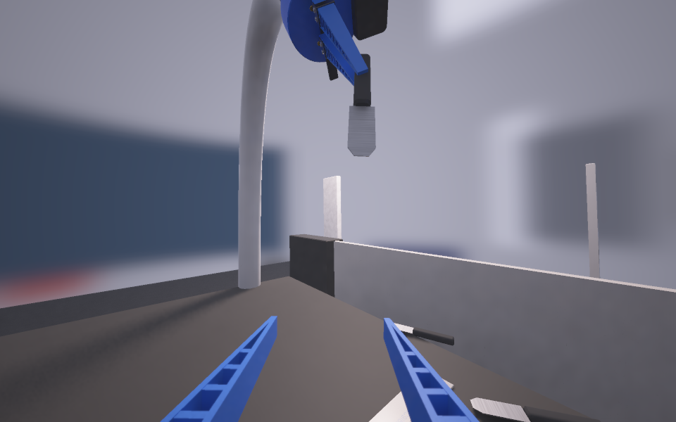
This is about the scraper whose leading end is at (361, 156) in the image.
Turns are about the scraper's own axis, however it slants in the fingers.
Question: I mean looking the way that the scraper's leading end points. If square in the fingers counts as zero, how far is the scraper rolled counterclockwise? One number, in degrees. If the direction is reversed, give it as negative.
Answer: 8.6
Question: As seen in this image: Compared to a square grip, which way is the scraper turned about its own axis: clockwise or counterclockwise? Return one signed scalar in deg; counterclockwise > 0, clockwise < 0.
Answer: -8.6
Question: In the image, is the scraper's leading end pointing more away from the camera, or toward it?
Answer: toward
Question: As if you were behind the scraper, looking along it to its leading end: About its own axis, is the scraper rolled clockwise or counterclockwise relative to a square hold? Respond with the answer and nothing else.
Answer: counterclockwise
